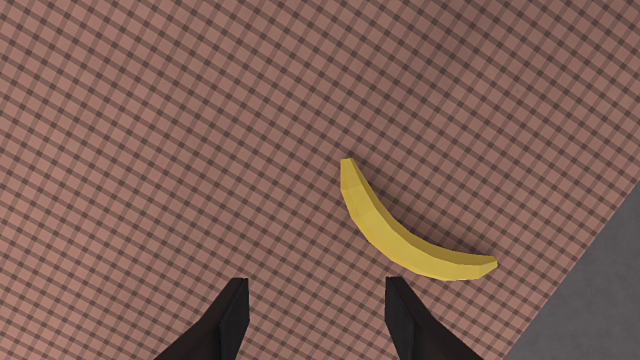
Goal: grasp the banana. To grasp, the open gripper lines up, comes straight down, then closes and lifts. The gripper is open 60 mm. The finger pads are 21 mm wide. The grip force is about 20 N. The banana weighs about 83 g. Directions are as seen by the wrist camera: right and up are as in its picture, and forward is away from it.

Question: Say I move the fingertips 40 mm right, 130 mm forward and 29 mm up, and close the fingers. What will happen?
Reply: It's held firmly, and lifts cleanly.
